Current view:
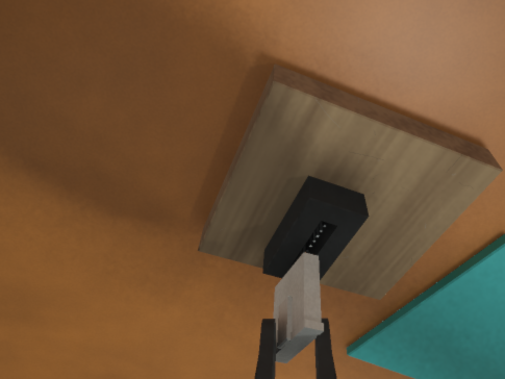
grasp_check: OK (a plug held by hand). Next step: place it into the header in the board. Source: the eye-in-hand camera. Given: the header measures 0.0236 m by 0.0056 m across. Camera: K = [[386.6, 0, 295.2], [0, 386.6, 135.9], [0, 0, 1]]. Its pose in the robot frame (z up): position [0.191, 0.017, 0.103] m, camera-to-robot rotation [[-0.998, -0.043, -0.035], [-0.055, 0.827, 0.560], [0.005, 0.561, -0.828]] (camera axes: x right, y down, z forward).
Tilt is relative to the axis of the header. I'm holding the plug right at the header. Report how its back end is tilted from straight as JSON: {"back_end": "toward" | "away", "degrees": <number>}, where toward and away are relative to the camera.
{"back_end": "away", "degrees": 6}

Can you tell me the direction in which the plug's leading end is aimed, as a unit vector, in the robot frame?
[-0.01, -0.11, -0.99]

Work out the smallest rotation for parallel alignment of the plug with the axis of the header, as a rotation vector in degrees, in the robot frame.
[6, 0, 0]

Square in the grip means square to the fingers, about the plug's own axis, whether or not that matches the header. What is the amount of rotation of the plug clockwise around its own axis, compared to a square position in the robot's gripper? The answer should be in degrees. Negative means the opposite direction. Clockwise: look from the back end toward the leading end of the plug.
24

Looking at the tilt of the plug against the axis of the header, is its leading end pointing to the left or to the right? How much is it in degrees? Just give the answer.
1° right

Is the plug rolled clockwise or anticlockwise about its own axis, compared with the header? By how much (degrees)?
0°

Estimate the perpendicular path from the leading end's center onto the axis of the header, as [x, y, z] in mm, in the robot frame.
[-4.9, -8.4, 0.0]

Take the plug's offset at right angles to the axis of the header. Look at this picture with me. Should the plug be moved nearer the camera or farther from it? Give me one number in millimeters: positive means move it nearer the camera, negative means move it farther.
+8 mm
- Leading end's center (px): (295, 271)
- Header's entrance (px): (312, 247)
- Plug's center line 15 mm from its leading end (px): (295, 319)
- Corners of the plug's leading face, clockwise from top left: (303, 251), (318, 255), (288, 289), (274, 286)
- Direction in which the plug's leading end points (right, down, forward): [0.01, -0.65, 0.76]
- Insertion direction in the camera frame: [-0.01, -0.56, 0.83]
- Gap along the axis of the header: 3 mm
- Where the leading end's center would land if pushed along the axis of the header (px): (295, 264)
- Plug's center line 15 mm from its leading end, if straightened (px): (295, 316)
